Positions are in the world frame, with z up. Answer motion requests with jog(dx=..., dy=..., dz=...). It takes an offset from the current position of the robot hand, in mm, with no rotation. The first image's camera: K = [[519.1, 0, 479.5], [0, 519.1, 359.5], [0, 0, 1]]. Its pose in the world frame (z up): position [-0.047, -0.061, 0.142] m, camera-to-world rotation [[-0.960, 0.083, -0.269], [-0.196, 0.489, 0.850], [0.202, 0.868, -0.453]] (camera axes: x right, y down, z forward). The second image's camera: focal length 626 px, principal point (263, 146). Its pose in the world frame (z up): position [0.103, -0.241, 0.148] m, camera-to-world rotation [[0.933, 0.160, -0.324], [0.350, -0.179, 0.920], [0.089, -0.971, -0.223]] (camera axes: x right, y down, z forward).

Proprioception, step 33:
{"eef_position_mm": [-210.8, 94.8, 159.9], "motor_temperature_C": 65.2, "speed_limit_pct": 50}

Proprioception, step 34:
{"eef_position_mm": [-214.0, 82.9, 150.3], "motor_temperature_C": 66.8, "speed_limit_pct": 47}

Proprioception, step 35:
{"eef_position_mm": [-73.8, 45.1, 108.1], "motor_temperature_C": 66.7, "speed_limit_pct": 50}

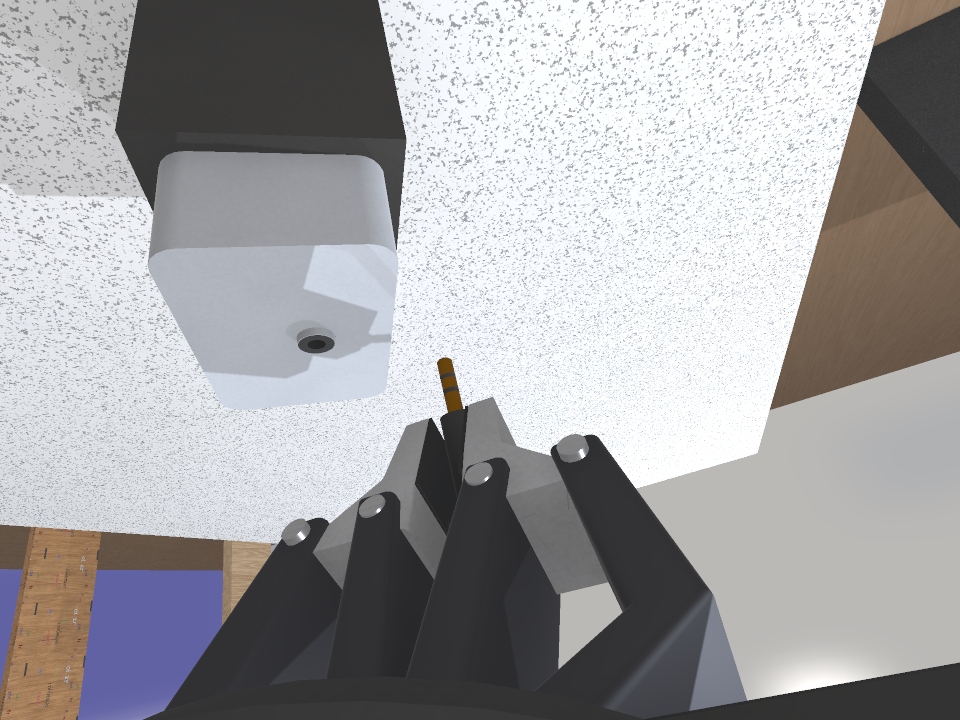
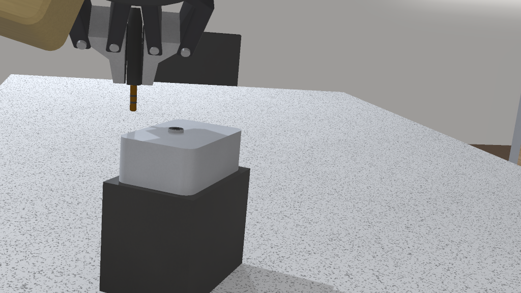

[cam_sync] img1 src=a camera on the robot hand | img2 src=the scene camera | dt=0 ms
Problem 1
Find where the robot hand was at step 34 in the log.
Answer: [-214.0, 82.9, 150.3]

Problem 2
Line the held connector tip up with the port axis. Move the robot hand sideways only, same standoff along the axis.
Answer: jog(dx=27.5, dy=-3.0, dz=0.0)
